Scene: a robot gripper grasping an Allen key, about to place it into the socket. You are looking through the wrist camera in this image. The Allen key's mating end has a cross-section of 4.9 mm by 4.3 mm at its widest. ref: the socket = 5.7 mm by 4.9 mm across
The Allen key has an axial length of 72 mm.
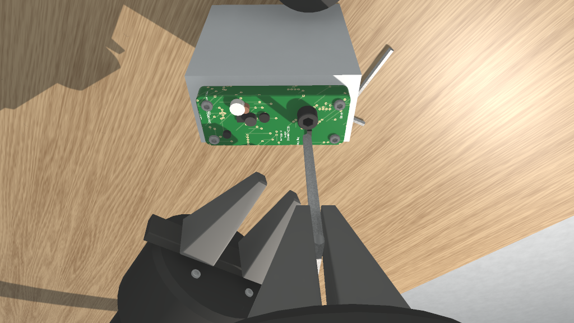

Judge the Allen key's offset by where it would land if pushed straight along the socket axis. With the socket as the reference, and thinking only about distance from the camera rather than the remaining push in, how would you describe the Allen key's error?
Further from the camera than the target
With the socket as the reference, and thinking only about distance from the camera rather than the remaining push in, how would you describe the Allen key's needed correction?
Closer to the camera
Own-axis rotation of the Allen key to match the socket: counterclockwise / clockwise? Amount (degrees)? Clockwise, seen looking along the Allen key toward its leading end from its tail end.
Can't tell exactly from this view: probably between 0° and 31° counterclockwise. A closer look or another angle would help.
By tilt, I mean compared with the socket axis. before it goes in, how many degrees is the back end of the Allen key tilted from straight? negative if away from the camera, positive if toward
+8°
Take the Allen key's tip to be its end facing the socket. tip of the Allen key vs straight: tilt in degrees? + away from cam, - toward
+8°
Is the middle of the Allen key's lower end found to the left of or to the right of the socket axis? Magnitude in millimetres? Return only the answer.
Left, 1.1 mm
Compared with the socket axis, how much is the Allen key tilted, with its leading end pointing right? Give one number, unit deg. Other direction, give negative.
-1
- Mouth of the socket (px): (307, 122)
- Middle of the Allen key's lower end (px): (306, 137)
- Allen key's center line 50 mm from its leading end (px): (313, 204)
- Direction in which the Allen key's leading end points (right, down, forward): [0.00, -0.61, 0.79]
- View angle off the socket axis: 39°
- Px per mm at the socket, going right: 2.0
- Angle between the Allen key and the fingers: 0°
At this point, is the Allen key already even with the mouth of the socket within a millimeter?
Yes
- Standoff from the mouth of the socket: 0.5 mm
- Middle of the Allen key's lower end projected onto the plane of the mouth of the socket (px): (306, 136)
